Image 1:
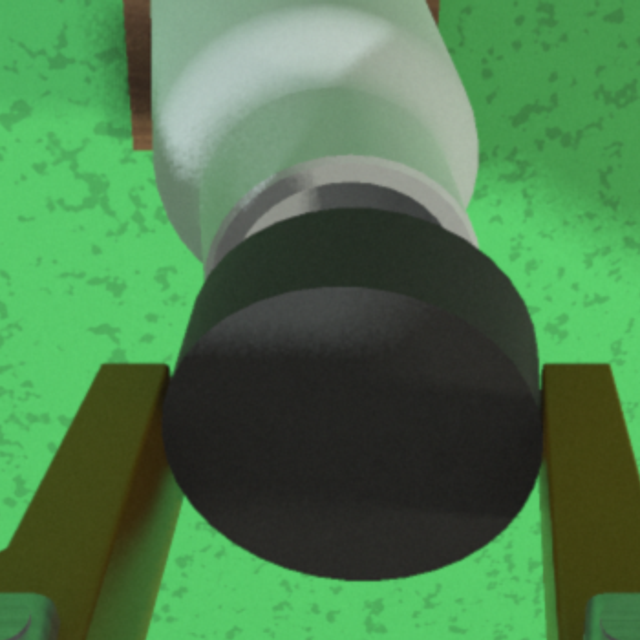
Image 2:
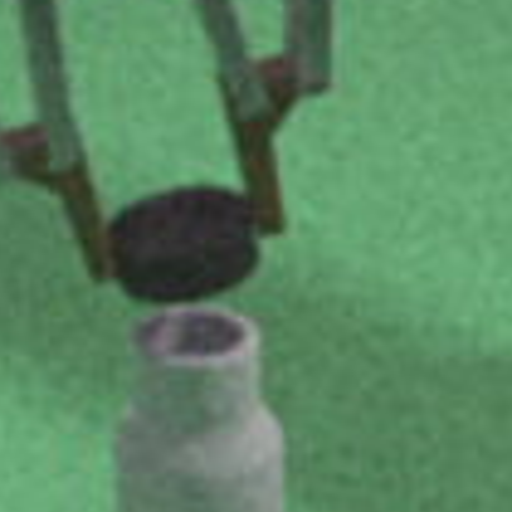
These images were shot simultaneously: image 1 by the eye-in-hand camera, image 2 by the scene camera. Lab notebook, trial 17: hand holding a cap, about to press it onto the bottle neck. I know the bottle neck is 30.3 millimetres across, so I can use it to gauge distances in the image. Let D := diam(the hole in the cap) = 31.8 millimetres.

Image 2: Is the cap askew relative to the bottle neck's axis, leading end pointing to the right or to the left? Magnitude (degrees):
11 degrees right

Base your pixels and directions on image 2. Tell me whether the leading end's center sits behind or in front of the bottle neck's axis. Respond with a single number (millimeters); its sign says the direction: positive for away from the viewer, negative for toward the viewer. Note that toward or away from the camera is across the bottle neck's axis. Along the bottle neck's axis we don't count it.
1

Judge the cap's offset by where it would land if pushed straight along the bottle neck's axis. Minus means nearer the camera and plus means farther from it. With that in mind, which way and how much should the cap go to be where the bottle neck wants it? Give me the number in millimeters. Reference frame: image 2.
-1 mm

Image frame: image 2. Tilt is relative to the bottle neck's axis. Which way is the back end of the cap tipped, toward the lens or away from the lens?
Toward the lens

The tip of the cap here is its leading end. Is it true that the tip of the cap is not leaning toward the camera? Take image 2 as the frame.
Yes
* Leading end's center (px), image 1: x=364, y=360
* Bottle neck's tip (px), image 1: x=346, y=284
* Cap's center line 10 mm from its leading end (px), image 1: x=356, y=423
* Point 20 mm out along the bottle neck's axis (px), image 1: x=369, y=392
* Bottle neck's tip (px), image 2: x=193, y=333
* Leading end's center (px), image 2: x=189, y=268
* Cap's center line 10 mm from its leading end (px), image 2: x=180, y=232
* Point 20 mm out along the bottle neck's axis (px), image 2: x=190, y=257
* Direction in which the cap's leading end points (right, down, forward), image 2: [0.27, 0.92, 0.29]
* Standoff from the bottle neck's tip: 16 mm
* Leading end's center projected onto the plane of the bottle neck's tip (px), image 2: x=191, y=331
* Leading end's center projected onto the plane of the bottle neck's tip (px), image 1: x=344, y=273

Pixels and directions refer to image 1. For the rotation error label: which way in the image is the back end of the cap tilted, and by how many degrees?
Left, 11°

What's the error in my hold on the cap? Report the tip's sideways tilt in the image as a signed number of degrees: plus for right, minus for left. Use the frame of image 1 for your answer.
11°
